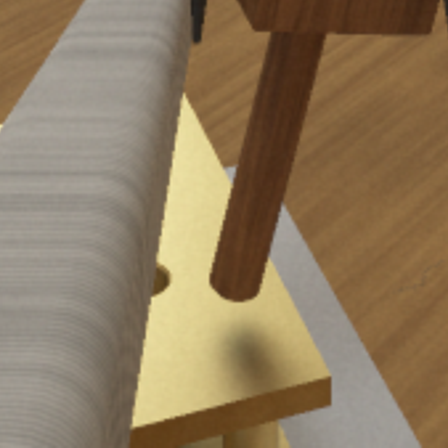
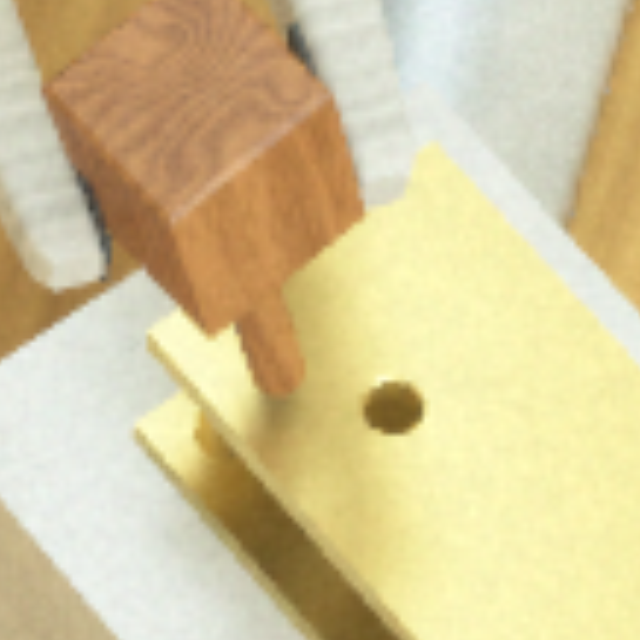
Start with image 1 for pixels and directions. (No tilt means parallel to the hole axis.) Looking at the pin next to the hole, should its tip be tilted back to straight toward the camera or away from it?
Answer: Its tip should be tilted back toward the camera.
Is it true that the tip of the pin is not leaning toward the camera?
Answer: Yes
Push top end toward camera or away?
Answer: away
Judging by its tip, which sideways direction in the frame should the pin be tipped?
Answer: Right
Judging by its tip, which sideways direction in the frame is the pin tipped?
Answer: Left
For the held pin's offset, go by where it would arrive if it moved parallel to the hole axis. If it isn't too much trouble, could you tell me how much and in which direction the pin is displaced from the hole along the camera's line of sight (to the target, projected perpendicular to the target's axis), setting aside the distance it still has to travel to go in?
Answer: 5.4 mm toward the camera
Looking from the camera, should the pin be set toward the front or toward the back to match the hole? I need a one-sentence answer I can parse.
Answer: It should be set toward the back.
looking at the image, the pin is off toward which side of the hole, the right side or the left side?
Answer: the right side
